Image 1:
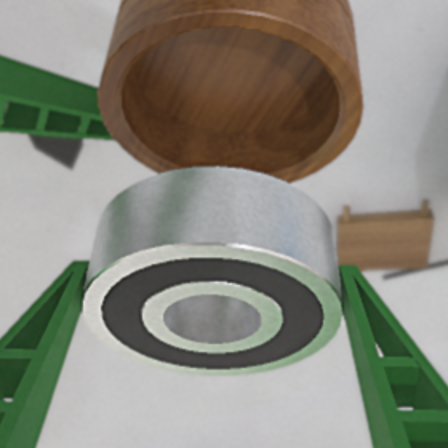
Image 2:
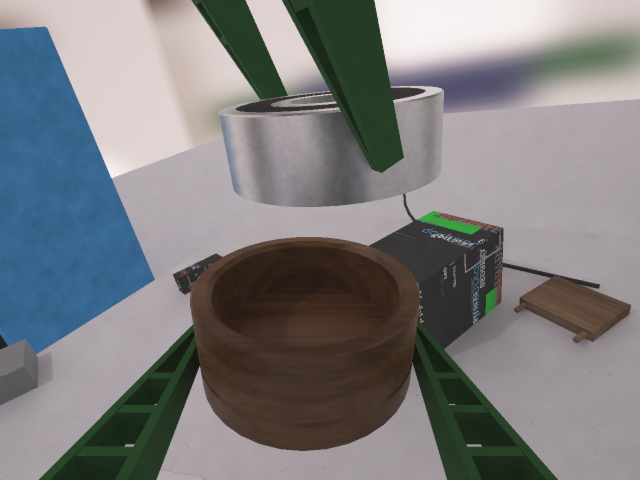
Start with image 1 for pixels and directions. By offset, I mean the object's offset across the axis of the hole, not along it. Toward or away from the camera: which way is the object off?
Away from the camera
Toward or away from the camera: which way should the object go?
Toward the camera
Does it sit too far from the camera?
Yes.
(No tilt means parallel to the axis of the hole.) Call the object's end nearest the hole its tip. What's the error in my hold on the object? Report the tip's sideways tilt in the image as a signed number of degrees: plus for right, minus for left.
-2°
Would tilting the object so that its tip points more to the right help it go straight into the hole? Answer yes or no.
yes
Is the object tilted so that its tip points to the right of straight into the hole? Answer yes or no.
no
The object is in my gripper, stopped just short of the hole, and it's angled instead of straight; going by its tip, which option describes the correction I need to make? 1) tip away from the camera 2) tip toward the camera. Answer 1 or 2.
2
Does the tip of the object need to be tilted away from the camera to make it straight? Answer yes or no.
no
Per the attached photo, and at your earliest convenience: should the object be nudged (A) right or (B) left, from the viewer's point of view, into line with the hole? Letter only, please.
A
